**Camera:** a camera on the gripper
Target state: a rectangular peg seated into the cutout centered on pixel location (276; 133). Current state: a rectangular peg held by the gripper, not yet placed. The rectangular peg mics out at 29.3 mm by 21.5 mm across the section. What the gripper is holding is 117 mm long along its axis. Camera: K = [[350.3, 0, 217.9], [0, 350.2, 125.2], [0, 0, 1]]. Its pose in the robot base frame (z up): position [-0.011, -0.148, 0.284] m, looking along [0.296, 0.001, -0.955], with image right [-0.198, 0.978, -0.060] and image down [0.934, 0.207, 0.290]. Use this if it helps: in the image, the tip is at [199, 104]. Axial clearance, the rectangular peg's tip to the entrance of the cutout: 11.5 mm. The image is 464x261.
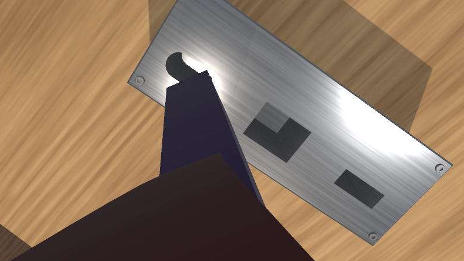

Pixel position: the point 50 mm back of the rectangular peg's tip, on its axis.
[208, 147]

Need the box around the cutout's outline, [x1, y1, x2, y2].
[242, 101, 311, 163]

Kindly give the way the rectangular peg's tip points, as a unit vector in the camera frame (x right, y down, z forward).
[-0.11, -0.36, 0.92]

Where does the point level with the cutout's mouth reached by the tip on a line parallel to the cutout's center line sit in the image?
[201, 99]

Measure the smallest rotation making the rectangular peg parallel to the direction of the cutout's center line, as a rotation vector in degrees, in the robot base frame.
[11, -3, 0]

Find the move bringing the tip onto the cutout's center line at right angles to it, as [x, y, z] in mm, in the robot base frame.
[9.3, 43.1, 0.0]

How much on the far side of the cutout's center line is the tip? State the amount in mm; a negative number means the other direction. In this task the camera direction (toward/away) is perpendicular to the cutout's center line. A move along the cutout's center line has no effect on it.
-18.1

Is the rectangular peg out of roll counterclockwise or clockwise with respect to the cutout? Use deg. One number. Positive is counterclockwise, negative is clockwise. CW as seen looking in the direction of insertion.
-32

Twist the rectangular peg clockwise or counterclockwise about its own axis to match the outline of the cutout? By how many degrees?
Counterclockwise, 32°

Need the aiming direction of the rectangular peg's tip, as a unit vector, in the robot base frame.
[-0.04, -0.19, -0.98]

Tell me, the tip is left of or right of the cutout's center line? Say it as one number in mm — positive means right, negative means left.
-40.2

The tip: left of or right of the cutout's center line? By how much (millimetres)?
Left, 40.2 mm

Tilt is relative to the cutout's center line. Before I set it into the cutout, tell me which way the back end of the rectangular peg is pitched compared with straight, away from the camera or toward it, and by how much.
Away from the camera by 5°

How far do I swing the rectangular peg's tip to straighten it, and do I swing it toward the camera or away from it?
5°, away from the camera
